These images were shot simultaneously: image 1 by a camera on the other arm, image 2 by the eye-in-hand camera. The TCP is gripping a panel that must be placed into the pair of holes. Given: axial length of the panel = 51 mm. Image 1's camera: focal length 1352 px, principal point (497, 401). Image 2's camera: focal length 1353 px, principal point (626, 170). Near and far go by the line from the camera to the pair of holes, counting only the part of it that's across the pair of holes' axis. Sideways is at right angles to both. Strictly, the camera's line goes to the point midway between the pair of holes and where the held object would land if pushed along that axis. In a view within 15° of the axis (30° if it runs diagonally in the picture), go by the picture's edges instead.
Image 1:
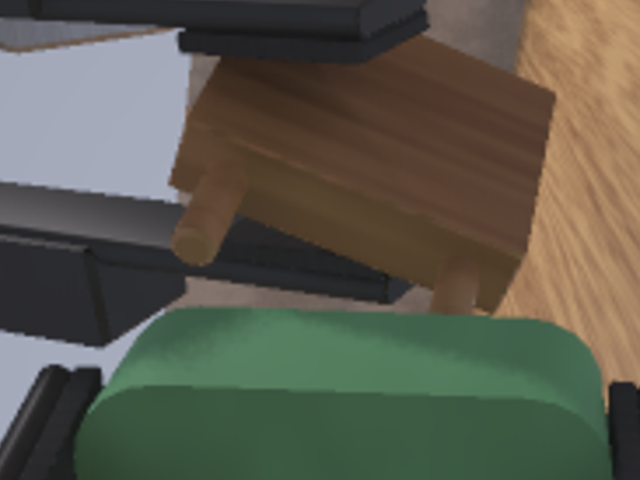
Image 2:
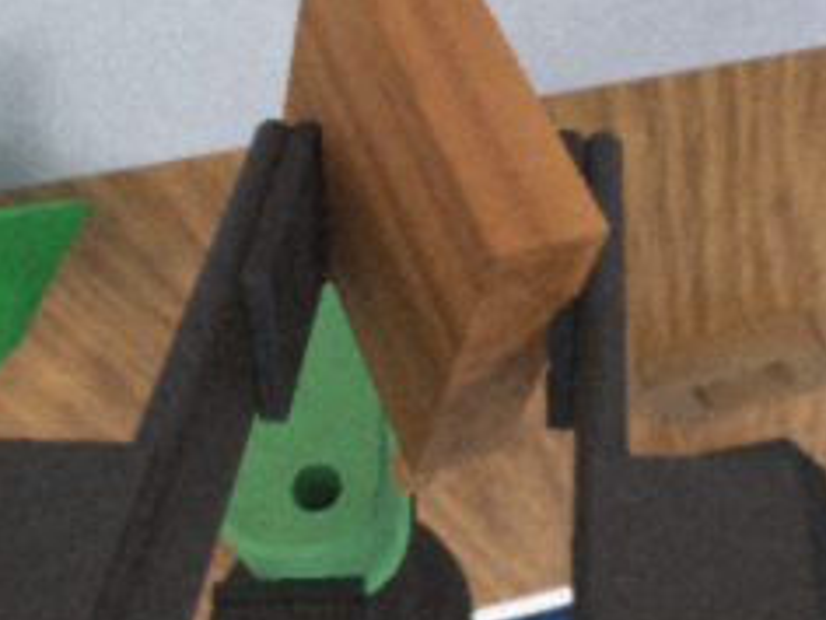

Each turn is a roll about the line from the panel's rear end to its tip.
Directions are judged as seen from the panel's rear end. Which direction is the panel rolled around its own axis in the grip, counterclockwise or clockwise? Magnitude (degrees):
Counterclockwise, 27°
